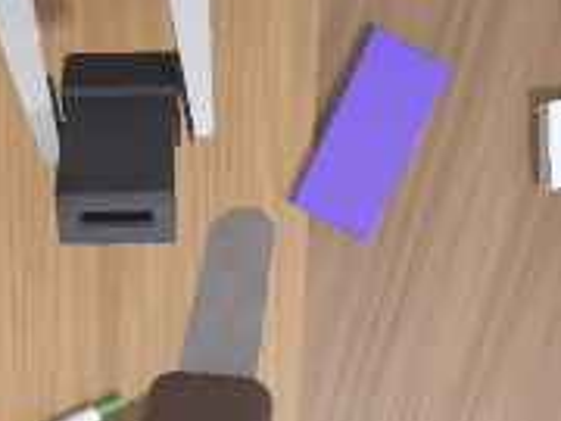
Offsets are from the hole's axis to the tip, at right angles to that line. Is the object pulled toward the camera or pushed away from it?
pulled

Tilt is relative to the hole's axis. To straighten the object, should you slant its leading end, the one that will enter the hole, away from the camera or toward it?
toward

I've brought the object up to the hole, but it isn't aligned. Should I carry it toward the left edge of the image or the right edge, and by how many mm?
The left edge, 27.8 mm

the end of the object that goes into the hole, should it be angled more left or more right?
left

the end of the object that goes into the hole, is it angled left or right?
right

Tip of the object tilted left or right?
Right
